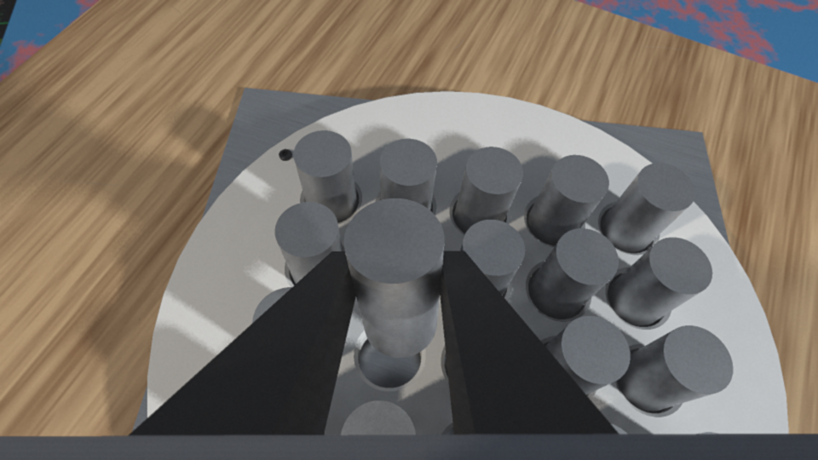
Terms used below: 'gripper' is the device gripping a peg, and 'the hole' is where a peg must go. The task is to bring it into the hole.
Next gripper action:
Swing the peg's upper end 3.1 degrees to the right and 4.7 degrees toward the bottom of the picture, pivoting on its tip. Move the peg 3 mm to the left. Then guide it straight in.
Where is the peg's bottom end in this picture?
x=400, y=322
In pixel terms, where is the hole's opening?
x=389, y=354
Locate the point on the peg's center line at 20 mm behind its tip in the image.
x=398, y=291
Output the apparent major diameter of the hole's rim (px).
65
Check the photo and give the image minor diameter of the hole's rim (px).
64
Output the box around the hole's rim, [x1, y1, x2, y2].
[357, 323, 421, 387]
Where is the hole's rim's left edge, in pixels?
x=357, y=353
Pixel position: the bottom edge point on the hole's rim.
x=389, y=387
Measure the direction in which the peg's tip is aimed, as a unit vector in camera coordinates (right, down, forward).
[0.01, 0.53, 0.85]
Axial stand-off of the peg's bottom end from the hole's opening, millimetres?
Can't tell exactly when looking along the axis: roughly 28 to 47 mm. A look from the side would help.
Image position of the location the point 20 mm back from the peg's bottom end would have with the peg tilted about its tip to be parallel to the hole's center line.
x=402, y=297
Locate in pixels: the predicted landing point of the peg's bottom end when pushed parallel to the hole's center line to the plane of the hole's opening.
x=397, y=356
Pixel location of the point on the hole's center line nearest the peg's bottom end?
x=390, y=319
